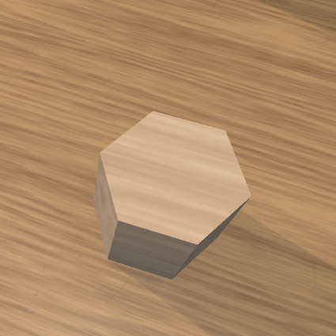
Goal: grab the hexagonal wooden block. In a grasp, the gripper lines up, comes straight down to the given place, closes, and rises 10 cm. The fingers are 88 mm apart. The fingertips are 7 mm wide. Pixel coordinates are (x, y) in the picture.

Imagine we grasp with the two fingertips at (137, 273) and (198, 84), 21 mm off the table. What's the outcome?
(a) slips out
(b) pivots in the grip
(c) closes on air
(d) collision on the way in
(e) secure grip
e
